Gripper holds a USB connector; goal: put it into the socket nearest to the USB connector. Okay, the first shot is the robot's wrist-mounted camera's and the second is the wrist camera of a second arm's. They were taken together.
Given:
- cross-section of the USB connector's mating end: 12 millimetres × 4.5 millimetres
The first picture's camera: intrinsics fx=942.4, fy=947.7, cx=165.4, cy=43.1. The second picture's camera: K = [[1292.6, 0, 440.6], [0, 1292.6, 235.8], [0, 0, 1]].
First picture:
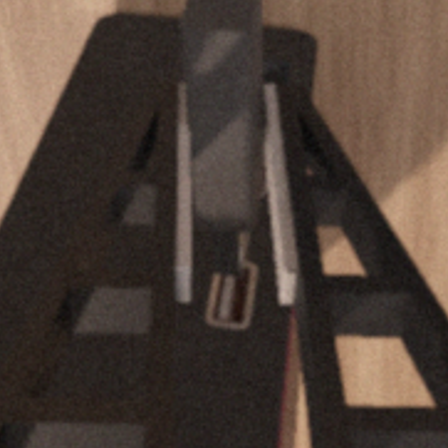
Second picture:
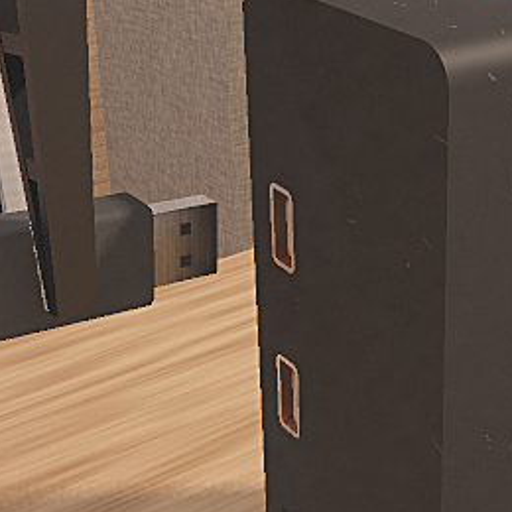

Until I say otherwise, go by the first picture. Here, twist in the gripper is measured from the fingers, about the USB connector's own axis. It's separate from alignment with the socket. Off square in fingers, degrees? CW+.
+9°

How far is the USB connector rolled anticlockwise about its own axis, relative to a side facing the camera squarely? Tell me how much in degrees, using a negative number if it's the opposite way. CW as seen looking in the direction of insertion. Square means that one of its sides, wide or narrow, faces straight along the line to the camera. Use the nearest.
-9

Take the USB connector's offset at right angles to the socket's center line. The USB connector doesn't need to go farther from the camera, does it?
Yes, it does.

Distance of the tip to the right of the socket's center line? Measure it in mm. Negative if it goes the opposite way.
0

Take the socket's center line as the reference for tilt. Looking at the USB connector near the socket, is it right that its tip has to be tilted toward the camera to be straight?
Yes

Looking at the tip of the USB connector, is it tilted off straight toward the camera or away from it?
Away
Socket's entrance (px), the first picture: (232, 293)
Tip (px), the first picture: (233, 247)
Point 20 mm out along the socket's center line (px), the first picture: (236, 203)
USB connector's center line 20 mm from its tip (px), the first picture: (229, 154)
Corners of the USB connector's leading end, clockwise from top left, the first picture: (223, 217), (251, 220), (243, 278), (214, 275)
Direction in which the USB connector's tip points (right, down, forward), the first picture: [0.07, 0.80, 0.59]
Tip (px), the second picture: (210, 233)
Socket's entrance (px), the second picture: (282, 228)
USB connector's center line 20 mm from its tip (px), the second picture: (91, 258)
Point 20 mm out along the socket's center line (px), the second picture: (169, 257)
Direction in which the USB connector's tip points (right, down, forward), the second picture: [0.77, -0.18, 0.62]
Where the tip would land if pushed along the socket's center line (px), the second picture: (281, 215)
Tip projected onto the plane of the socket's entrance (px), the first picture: (230, 303)

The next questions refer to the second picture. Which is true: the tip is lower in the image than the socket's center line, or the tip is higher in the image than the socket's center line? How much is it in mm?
2 mm higher

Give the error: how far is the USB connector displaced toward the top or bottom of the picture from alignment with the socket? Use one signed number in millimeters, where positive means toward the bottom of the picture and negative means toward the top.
-2 mm
